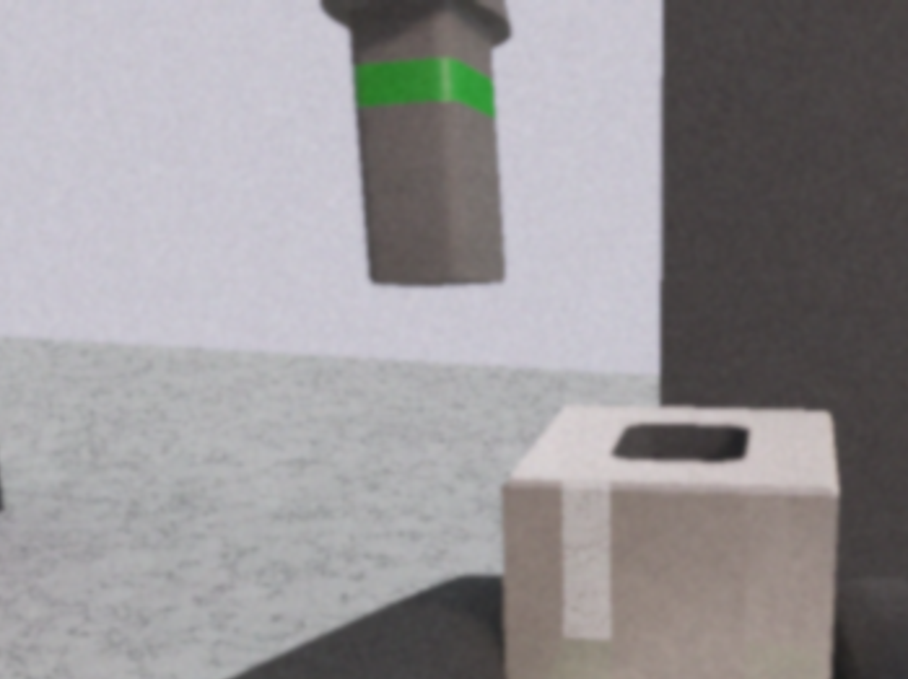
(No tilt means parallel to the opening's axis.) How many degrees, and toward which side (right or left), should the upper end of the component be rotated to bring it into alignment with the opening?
2° to the right
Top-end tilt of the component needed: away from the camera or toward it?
The top end needs tilting 9° toward the camera.
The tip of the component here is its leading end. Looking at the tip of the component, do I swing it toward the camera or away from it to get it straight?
Away
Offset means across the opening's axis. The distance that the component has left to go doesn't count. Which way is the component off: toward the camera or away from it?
Away from the camera, 9 mm.
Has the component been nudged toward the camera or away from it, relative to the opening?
Away from it
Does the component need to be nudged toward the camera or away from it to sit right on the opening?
Toward it
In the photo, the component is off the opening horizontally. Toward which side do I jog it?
The right side
